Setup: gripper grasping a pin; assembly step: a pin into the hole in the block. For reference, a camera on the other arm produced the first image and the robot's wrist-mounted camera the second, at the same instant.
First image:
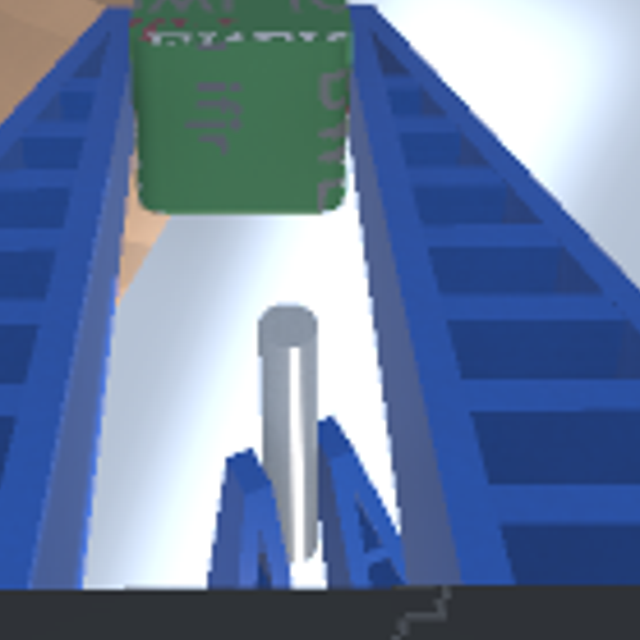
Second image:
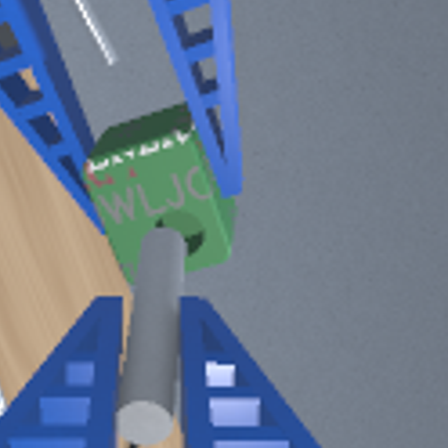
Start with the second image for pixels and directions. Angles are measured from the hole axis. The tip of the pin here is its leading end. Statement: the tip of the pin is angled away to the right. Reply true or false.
false
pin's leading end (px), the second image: (163, 246)
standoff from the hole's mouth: 23.7 mm
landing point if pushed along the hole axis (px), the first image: (290, 160)
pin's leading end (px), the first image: (288, 325)
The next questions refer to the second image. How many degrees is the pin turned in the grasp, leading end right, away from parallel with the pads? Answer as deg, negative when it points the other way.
+4
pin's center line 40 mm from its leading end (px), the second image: (146, 402)
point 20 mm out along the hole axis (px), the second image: (165, 280)
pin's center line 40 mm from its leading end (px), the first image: (291, 523)
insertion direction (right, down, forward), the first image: [-0.01, -0.90, -0.44]
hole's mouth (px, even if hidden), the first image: (263, 127)
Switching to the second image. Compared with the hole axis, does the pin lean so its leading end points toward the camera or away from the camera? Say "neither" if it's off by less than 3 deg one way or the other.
toward
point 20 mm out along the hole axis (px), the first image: (263, 263)
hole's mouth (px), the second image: (178, 234)
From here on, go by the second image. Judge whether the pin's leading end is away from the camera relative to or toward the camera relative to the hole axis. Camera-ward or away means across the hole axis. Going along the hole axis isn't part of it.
toward
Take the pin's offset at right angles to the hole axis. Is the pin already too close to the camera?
Yes
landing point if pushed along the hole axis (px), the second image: (179, 194)
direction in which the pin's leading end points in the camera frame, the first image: [-0.03, -0.83, -0.55]
